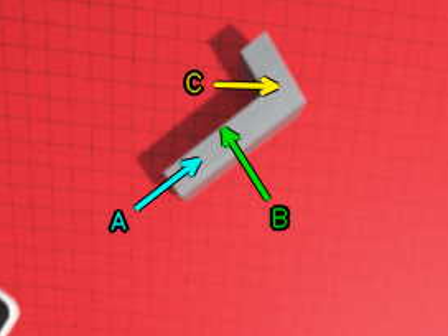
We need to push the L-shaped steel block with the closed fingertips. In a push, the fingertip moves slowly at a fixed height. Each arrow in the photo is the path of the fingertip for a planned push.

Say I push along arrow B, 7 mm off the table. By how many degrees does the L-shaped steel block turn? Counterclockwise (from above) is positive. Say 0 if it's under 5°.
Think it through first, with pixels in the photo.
The push goes from (267, 198) to (224, 130).
In the photo, it goes mostly up.
The center of mass is at (240, 128).
The push's line passes left of the center of mass.
Pushing up, left of the center of mass, turns it clockwise.
Answer: -36
